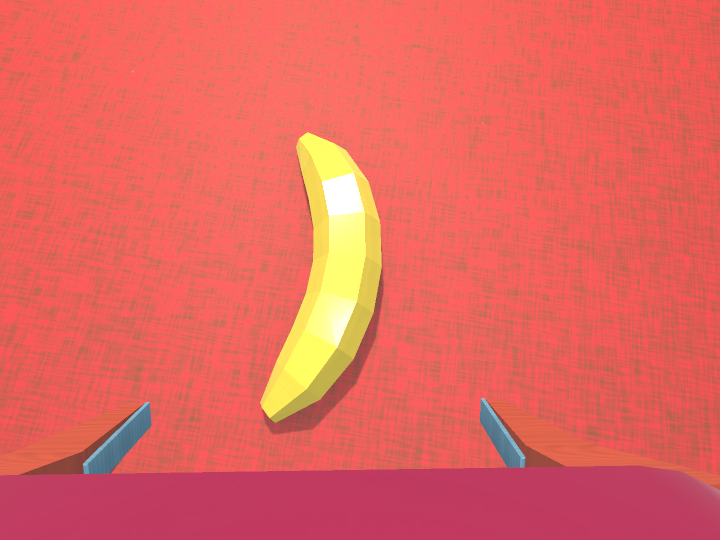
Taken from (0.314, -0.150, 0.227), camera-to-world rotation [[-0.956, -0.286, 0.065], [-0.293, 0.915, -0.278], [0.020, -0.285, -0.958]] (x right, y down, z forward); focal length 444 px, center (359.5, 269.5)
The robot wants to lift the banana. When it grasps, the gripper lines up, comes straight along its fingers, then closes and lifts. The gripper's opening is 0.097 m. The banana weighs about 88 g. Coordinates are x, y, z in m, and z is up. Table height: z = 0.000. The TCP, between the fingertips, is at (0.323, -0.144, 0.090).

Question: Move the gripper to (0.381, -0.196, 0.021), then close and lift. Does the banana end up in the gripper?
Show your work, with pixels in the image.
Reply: Open fingertips: (146, 264) and (348, 263)
Their height above the table: 0.021 m
Way in: a finger hits the banana at (348, 273).
Answer: No

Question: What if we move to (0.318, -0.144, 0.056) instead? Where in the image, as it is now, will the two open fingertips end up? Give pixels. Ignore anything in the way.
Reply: (202, 415) and (467, 412)

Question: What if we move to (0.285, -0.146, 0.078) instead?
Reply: (282, 442) and (586, 438)
